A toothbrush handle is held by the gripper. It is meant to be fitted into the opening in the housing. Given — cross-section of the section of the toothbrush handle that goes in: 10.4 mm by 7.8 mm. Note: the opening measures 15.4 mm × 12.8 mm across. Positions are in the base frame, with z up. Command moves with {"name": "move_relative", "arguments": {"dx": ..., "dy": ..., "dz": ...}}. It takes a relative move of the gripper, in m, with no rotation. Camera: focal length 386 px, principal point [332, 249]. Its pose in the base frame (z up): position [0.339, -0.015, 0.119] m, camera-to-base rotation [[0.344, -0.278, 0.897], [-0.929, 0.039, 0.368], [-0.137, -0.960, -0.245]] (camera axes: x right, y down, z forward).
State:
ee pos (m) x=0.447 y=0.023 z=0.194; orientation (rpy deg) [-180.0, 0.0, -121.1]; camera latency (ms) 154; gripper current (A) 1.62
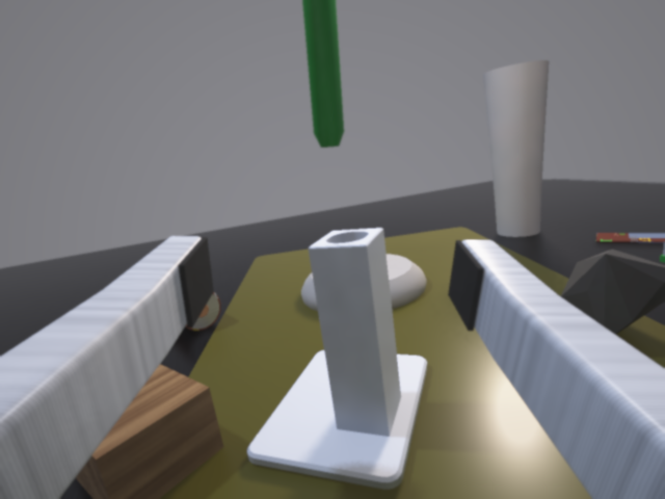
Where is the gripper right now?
x=0.447 y=0.023 z=0.194
